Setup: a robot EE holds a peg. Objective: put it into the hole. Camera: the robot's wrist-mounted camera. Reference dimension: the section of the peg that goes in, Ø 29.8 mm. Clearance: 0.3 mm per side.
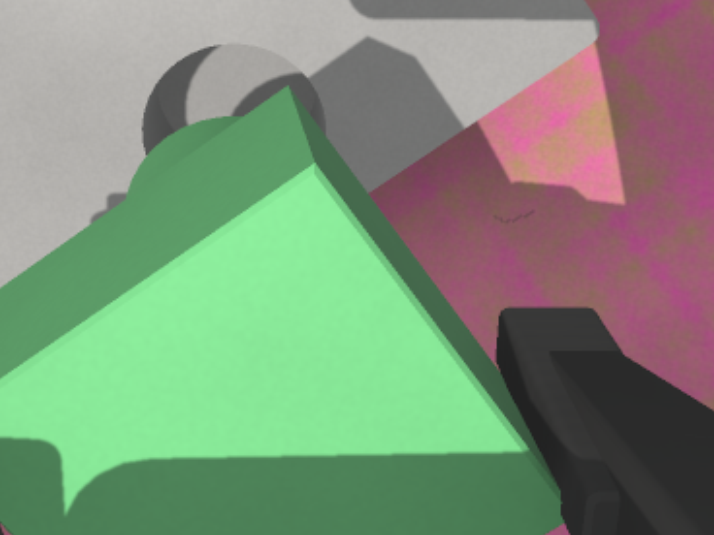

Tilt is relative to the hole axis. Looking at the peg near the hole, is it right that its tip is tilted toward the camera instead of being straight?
No
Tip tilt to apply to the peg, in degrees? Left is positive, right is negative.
-3.0°
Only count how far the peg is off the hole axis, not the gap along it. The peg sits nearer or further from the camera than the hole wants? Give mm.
Further, 2.6 mm.
